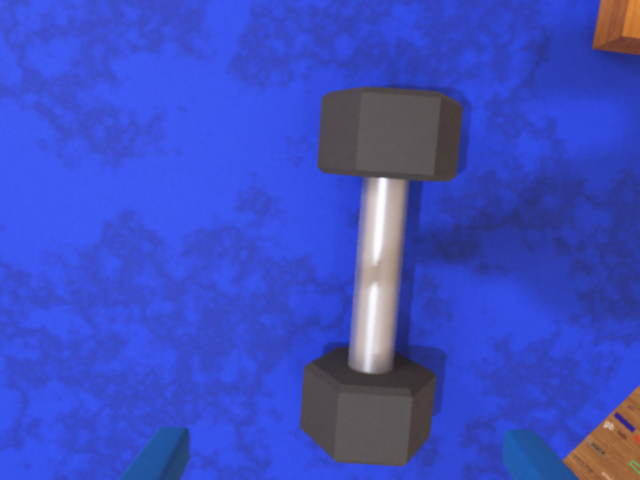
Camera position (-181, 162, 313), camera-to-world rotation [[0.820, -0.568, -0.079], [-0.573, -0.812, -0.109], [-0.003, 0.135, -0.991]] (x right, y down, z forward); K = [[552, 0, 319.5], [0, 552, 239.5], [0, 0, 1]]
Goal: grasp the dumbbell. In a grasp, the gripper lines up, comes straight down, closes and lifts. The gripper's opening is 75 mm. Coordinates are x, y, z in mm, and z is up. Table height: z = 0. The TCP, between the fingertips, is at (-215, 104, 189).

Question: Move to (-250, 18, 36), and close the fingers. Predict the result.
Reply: The fingers miss it, and close on air.

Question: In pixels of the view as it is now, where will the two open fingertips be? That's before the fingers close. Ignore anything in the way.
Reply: (299, 459) and (439, 460)

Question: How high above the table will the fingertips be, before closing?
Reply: 36 mm

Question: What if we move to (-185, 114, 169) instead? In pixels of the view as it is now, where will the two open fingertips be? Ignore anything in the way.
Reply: (271, 318) and (551, 320)

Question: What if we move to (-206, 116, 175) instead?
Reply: (202, 362) and (490, 364)
